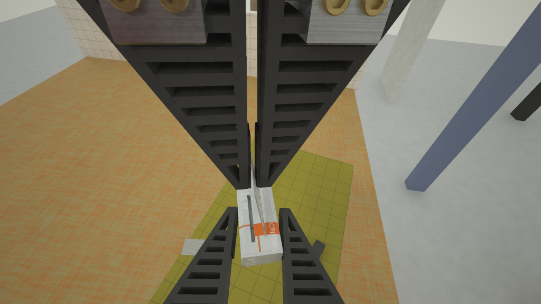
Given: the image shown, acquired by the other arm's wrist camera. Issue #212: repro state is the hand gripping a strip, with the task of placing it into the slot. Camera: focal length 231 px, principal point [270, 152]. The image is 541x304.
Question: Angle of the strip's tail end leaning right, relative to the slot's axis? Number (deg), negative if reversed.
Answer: -7

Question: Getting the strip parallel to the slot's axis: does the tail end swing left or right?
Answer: Right

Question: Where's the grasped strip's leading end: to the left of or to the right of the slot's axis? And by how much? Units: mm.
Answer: 5.4 mm right

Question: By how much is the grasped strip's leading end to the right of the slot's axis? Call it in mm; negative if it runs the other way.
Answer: 5.4

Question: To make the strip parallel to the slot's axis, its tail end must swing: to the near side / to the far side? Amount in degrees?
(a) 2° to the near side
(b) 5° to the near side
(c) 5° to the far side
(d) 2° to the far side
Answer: c

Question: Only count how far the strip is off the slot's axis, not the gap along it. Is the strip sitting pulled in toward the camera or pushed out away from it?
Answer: Pushed out away from the camera, 1.0 mm.
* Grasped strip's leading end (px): [261, 212]
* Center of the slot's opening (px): [251, 216]
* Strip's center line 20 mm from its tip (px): [257, 194]
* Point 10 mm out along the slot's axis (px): [251, 207]
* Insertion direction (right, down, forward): [-0.07, 0.67, 0.74]
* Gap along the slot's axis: 3.1 mm
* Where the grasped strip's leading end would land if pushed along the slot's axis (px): [261, 215]
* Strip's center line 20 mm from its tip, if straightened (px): [263, 190]
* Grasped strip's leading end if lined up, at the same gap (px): [251, 213]
